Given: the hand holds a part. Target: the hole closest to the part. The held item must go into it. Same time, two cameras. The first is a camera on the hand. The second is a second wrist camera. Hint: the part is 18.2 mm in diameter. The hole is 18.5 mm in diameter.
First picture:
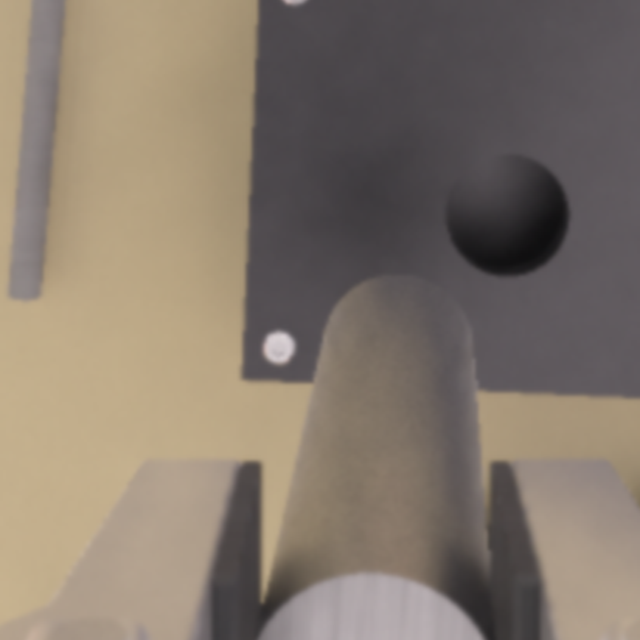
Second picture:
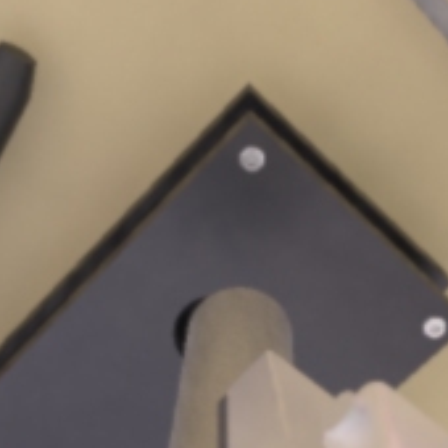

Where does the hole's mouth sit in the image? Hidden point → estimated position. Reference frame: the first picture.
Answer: [507, 215]
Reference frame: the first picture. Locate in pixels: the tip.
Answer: [398, 347]
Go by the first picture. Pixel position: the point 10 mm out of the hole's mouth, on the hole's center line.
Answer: [514, 229]
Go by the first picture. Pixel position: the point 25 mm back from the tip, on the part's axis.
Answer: [391, 440]
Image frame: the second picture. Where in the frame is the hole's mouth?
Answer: [216, 334]
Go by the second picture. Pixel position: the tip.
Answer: [240, 336]
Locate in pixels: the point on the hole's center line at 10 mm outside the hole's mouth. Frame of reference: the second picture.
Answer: [216, 356]
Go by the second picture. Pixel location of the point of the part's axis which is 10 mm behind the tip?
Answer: [239, 359]
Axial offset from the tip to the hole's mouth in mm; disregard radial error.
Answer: 37.0 mm
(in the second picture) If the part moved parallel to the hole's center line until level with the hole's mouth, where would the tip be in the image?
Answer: [238, 253]
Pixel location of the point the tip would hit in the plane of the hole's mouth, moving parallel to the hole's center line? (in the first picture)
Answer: [394, 271]
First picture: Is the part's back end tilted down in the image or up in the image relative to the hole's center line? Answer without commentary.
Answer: down
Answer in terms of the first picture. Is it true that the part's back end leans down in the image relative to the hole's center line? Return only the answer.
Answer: yes
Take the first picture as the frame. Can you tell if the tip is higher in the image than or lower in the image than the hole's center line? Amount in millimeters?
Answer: 8.4 mm lower
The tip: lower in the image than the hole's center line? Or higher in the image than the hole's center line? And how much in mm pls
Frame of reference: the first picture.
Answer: 8.4 mm lower
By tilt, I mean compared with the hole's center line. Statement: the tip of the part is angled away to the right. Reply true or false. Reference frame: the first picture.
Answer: true
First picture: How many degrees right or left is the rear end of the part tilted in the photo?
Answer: 3° left.
